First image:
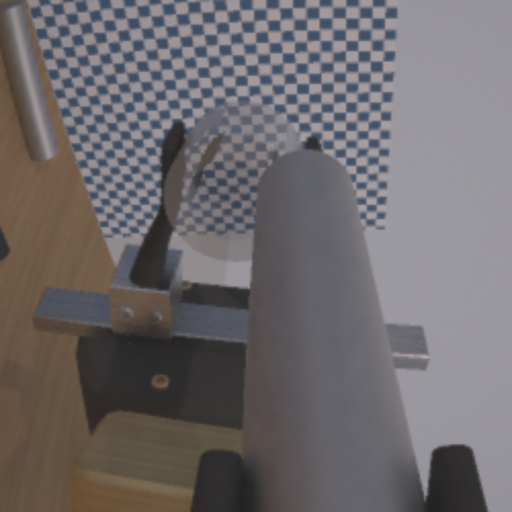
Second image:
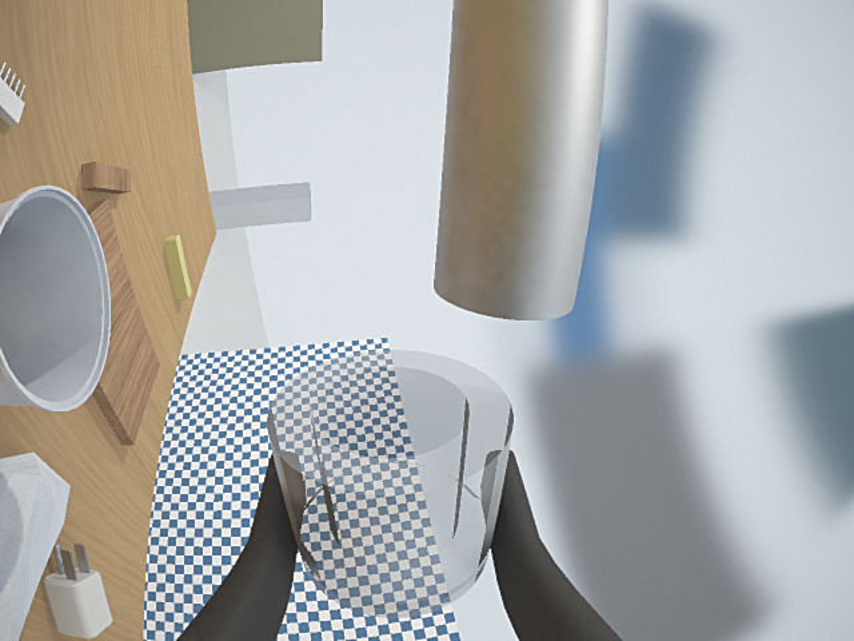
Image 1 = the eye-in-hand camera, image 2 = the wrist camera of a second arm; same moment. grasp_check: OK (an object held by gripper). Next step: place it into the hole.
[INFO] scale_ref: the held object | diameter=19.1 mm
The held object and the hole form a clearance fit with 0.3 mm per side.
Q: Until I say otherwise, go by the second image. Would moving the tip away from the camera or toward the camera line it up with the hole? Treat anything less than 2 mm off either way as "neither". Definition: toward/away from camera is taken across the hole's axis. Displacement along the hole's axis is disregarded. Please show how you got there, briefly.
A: The second image: tip at (504, 291), hole at (389, 405)
The first image: tip at (305, 194), hole at (231, 201)
Let g be the gap along the axis, d the offset away from the second image's camera, and s the offset to the right in the second image
s ≈ 14.0 mm
In the second image it looks 14.5 mm out along the axis: 0.82 g + 0.56 d - 0.09 s = 14.5
In the first image it looks -5.1 mm out along the axis: 0.43 g - 0.9 d - 0.03 s = -5.1
Solving: g = 11.8 mm, d = 10.8 mm
Final answer: toward
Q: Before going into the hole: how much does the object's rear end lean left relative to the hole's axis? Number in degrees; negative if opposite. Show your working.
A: Tip at (504, 291)
30 mm back along its center line: (527, 62)
If it were straight, that would be at (514, 61)
The difference has a component of 12.9 px right
At about 8.09 px/mm, that's 12.9 / 8.09 = 1.6 mm
Its rear end leans asin(1.6 / 30) = 3° that way, so its tip points left
Final answer: -3
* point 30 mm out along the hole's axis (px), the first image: (212, 272)
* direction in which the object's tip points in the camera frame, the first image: [-0.12, -0.50, 0.86]
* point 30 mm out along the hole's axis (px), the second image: (386, 148)
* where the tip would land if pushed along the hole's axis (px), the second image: (496, 368)
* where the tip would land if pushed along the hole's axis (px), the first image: (306, 172)
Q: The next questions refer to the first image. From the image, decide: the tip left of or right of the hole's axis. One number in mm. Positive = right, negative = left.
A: 14.9
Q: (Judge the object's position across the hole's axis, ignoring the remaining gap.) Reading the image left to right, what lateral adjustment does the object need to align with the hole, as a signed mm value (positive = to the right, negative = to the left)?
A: -14.9 mm
